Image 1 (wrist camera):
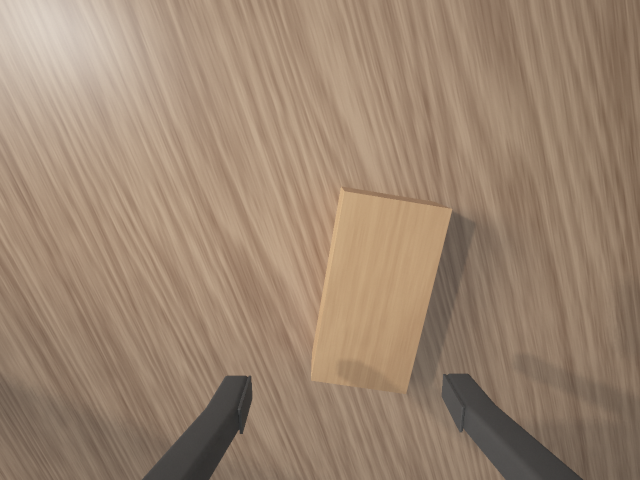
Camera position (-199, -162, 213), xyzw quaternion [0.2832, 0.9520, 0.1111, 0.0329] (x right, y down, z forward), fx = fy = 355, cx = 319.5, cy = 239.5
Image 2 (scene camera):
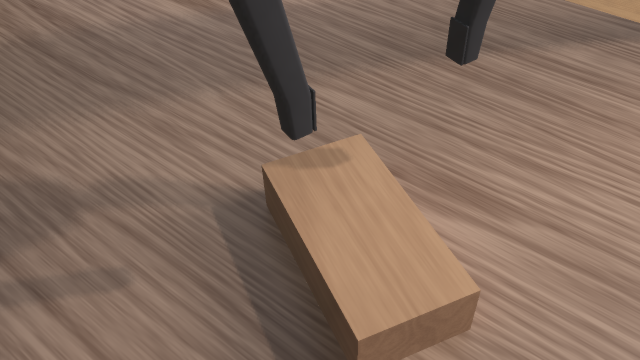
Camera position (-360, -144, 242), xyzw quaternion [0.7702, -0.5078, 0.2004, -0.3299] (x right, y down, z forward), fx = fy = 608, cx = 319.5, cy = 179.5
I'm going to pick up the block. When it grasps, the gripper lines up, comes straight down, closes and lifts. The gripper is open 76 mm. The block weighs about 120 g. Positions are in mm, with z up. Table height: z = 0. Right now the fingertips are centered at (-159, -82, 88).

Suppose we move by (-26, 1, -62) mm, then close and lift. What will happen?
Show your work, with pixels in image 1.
Open fingertips: (311, 295) and (446, 293)
Their height above the table: 26 mm
Way in: clear.
The fingers overlap it by 4 mm from their tips.
Width at the pads: 58 mm
Once gripped, the pads press on it about 10° from head-on.
Weight: about 120 g
Center of mass: (373, 289), 1 mm horizontally from the middle of where it's gripped
The pads can hold that.
Answer: It's held firmly, and lifts cleanly.
